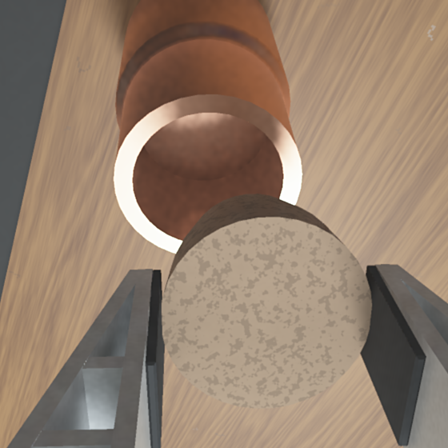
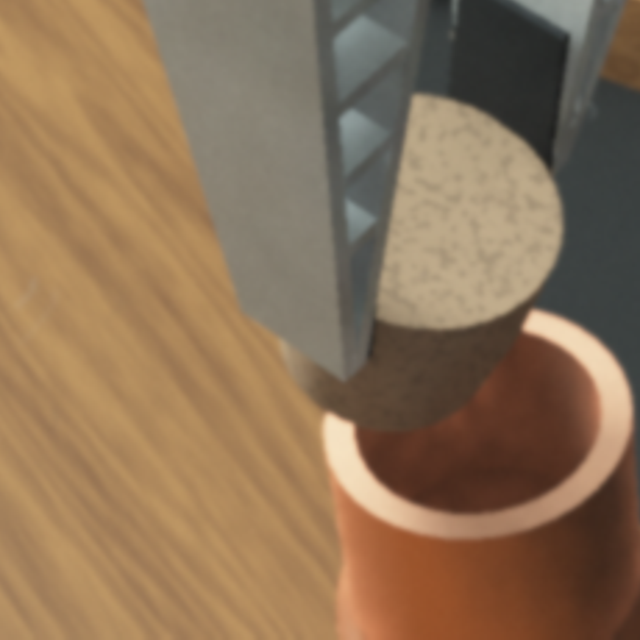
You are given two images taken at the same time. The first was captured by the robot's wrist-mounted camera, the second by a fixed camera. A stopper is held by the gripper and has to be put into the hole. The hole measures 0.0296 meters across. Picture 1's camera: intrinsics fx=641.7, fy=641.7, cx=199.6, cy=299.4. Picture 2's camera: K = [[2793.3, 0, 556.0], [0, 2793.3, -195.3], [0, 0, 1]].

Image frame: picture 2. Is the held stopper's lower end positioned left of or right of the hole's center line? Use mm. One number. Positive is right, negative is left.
-9.5
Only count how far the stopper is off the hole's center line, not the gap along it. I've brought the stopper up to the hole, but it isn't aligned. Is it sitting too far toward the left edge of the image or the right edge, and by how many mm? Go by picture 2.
The left edge, 9.5 mm
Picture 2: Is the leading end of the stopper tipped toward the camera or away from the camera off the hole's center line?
Away
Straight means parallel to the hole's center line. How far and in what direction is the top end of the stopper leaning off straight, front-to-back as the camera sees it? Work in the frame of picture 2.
12° toward the camera
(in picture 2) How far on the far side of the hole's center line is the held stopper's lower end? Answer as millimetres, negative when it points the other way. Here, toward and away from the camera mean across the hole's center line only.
-1.2
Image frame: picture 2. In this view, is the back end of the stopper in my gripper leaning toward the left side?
No
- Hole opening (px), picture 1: (208, 183)
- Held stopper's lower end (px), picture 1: (251, 258)
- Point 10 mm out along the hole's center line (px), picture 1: (210, 212)
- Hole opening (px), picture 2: (477, 417)
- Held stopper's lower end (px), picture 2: (385, 339)
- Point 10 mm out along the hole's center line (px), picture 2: (470, 357)
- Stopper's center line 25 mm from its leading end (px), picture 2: (420, 210)
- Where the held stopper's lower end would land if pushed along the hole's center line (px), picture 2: (399, 436)
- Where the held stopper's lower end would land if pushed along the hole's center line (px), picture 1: (244, 209)
